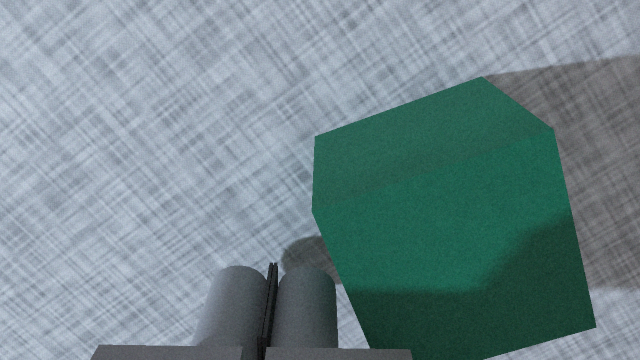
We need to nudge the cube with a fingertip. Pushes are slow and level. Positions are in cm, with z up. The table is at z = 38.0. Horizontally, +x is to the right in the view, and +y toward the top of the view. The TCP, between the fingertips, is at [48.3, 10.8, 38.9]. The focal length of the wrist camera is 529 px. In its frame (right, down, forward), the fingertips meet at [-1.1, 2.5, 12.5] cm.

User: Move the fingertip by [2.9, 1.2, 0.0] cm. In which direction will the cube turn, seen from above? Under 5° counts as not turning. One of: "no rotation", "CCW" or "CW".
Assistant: CCW
